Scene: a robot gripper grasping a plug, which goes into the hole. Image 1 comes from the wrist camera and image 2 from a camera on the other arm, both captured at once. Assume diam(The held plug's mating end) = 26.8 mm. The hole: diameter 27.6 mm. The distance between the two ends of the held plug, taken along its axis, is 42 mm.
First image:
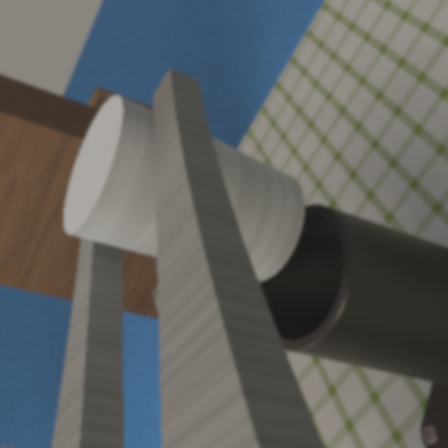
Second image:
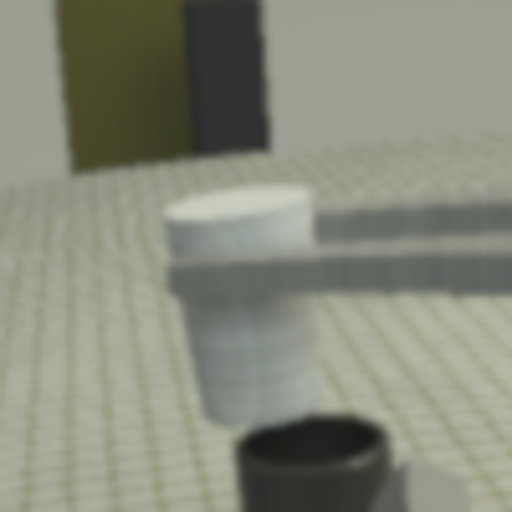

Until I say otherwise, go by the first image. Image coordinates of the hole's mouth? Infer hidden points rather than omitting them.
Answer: [298, 275]

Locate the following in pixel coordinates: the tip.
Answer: [268, 226]

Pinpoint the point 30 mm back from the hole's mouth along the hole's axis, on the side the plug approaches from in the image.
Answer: [175, 241]

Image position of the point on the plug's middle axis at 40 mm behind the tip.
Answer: [99, 167]

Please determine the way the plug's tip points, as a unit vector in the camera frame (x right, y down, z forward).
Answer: [0.88, 0.31, 0.37]

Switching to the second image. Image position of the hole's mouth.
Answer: [312, 440]

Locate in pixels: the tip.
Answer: [262, 405]

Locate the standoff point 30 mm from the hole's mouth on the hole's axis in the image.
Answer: [301, 296]

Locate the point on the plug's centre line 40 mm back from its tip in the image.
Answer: [237, 210]

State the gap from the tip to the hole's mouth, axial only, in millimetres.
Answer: 7 mm

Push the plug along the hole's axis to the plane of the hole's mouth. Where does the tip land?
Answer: [265, 438]

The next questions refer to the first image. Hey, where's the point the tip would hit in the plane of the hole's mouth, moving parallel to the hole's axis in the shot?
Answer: [295, 235]

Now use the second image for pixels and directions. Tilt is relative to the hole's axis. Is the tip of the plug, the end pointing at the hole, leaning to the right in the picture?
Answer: Yes

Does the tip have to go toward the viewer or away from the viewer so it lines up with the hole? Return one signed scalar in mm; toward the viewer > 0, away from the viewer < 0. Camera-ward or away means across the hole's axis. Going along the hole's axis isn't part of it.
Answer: 3

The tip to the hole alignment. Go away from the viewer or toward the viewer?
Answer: Toward

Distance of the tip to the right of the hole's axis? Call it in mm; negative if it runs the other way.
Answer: -9
